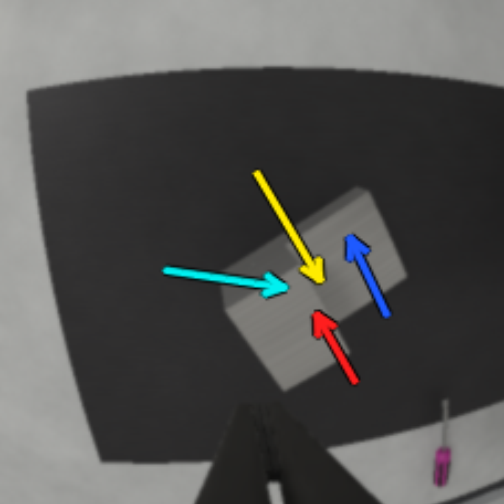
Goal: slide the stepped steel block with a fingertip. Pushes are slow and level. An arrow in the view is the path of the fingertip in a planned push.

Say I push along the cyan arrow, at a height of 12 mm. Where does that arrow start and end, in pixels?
From (166, 270) to (283, 287)

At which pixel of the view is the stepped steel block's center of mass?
(304, 293)

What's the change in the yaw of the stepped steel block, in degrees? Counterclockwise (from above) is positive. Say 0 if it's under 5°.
0
